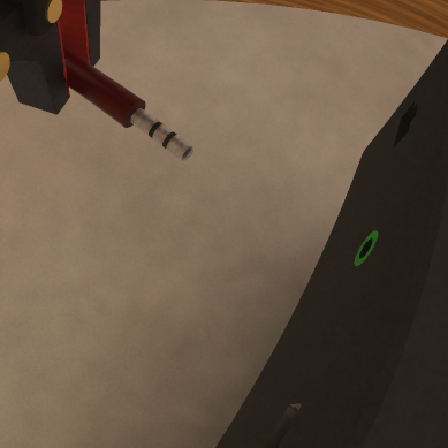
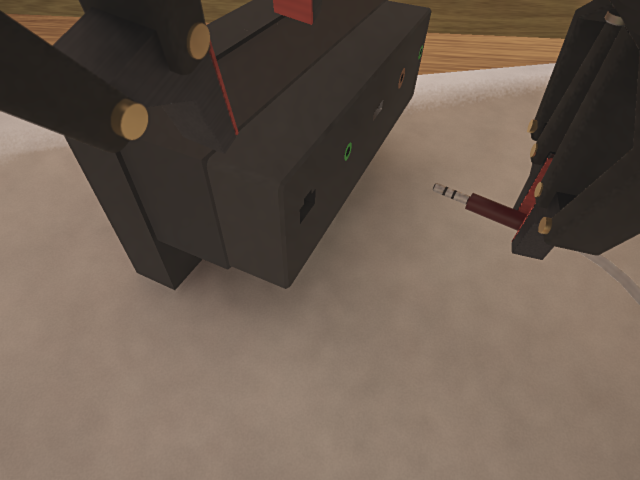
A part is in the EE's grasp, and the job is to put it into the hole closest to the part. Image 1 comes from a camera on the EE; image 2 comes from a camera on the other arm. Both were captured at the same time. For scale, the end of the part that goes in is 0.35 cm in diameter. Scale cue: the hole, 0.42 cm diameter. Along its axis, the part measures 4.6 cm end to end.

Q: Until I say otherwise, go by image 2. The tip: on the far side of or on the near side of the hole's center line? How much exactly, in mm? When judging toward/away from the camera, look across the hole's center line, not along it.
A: Far side, 2.8 mm
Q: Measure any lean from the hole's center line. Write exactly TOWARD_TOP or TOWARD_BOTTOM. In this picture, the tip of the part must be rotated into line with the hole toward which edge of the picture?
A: TOWARD_BOTTOM
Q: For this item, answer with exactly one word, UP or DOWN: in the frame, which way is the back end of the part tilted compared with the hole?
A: DOWN
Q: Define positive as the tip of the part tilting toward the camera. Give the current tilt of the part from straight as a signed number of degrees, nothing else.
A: -7.8
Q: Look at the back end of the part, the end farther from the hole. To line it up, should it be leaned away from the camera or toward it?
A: Away
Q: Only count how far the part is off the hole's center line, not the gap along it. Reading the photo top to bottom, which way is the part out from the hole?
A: Toward the bottom
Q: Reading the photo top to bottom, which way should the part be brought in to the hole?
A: Toward the top
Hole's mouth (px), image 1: [366, 248]
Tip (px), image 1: [189, 155]
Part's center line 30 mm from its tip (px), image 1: [79, 75]
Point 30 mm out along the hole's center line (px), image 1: [223, 157]
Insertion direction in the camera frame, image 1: [0.82, 0.53, -0.21]
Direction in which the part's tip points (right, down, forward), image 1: [0.72, 0.65, -0.25]
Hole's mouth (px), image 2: [347, 151]
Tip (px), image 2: [434, 186]
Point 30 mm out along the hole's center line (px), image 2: [420, 172]
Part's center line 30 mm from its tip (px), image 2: [512, 218]
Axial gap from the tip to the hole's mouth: 36.3 mm
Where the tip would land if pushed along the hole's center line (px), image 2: [347, 160]
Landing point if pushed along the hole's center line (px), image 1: [353, 258]
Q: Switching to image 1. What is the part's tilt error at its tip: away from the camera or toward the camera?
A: The tip is off by 5.1° toward the camera.
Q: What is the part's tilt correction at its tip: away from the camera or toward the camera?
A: The tip needs 5.1° away from the camera.
